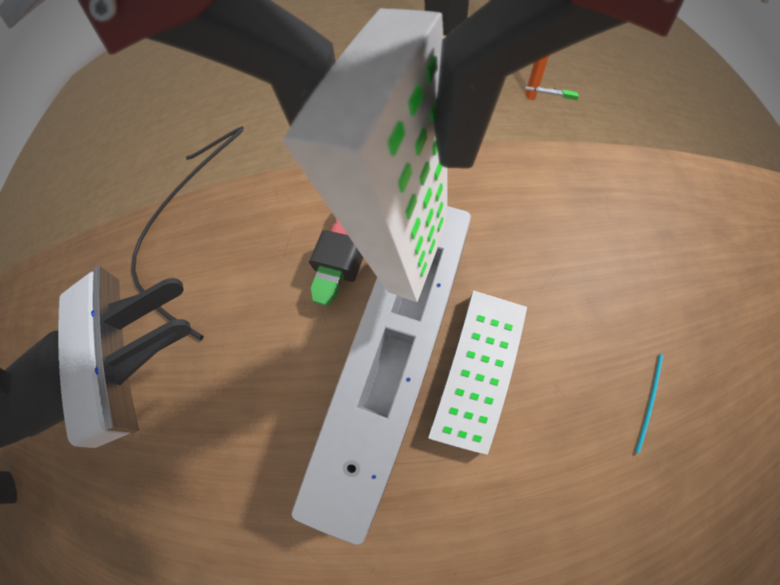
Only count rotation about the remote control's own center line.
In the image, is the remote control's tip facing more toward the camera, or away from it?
Away
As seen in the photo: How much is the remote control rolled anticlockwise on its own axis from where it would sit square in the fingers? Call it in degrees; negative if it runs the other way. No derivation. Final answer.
-22
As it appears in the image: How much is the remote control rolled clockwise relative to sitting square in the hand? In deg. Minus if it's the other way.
22
